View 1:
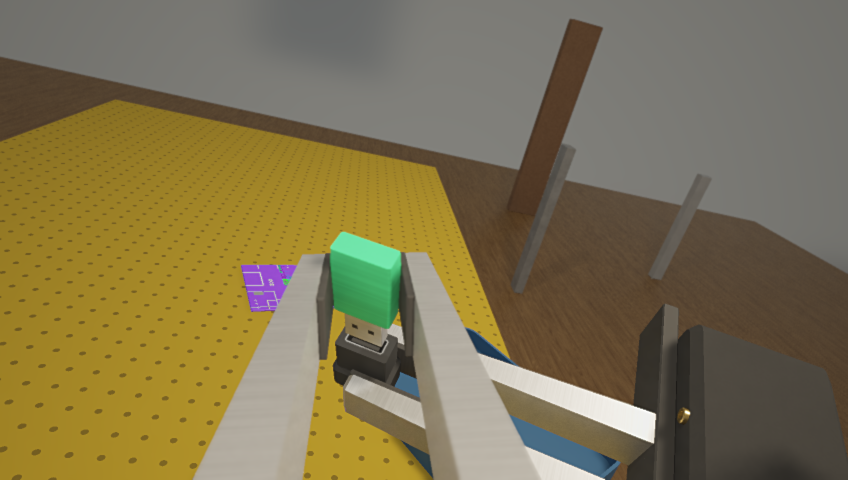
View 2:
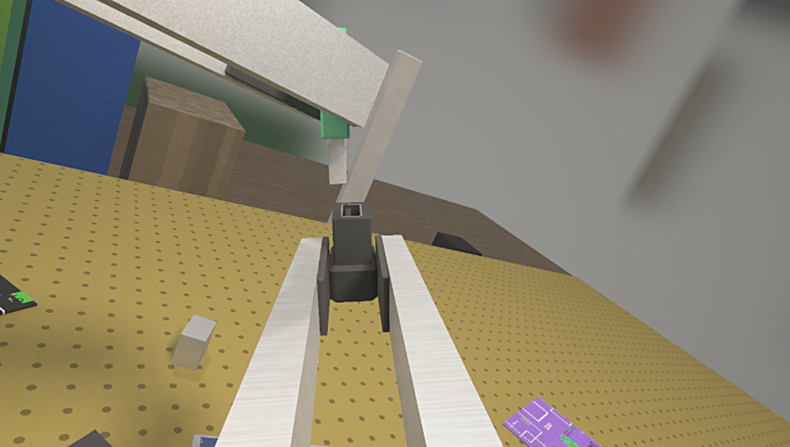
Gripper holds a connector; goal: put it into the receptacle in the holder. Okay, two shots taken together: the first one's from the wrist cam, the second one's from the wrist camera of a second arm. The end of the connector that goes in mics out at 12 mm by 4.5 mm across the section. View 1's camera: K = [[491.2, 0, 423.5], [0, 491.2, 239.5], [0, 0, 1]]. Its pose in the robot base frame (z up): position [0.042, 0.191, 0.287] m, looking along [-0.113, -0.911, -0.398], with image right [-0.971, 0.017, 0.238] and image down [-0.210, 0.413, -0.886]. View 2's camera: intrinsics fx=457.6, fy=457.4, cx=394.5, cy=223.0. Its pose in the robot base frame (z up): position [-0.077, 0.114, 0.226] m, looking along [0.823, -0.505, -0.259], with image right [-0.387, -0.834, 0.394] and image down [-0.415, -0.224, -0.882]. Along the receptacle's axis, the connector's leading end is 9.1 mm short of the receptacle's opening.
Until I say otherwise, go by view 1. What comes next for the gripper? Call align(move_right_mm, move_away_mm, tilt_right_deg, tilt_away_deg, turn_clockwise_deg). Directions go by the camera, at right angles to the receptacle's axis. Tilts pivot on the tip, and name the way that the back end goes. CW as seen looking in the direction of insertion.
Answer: align(0.1, 3.6, 0, 0, 0)

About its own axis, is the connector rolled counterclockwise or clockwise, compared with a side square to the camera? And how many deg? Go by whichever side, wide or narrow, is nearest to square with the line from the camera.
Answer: clockwise, 27°

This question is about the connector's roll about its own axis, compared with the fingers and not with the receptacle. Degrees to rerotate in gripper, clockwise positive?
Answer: -27°

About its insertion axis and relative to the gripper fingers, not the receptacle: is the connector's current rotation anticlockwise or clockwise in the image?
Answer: clockwise
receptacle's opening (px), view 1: (366, 340)
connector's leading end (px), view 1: (366, 334)
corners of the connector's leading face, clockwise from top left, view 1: (352, 321), (387, 335), (381, 347), (345, 333)
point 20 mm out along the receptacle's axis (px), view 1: (366, 302)
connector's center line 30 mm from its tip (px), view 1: (365, 269)
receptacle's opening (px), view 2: (351, 210)
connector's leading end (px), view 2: (338, 179)
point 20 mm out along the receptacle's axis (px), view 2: (349, 138)
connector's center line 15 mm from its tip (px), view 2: (336, 123)
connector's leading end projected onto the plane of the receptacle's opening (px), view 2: (339, 212)
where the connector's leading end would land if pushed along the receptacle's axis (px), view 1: (366, 350)

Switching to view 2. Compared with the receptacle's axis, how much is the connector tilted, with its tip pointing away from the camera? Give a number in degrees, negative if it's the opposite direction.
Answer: 0
